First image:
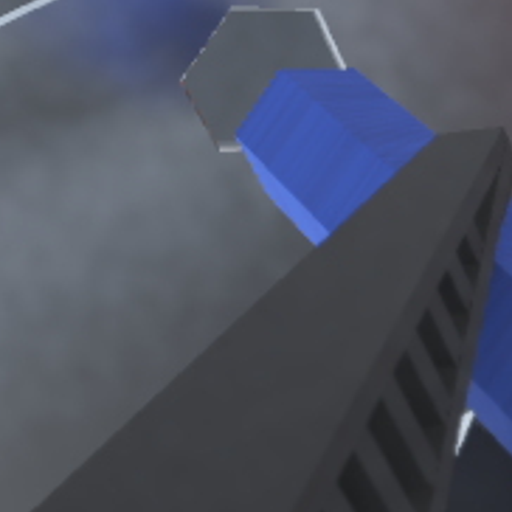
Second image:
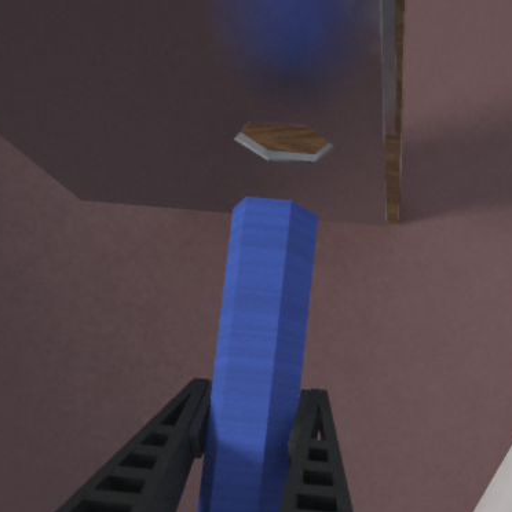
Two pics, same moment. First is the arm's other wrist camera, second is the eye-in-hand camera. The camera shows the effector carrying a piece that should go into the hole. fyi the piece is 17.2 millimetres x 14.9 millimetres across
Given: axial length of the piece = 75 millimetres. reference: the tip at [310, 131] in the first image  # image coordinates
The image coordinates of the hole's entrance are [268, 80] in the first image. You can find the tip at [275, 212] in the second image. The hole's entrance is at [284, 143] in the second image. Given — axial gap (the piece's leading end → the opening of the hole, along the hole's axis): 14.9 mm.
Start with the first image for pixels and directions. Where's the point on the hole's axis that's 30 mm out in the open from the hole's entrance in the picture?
[374, 179]
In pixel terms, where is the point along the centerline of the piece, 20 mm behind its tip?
[387, 202]
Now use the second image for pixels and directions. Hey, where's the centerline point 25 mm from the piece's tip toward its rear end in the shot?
[261, 335]
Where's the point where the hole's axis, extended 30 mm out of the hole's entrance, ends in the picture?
[268, 287]
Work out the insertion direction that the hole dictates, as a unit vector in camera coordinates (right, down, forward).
[0.09, -0.99, 0.11]
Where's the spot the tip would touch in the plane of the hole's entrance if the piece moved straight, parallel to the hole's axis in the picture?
[283, 141]
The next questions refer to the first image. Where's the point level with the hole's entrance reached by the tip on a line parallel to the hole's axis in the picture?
[260, 84]
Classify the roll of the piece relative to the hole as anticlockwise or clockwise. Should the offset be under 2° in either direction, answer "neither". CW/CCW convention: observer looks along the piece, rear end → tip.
neither
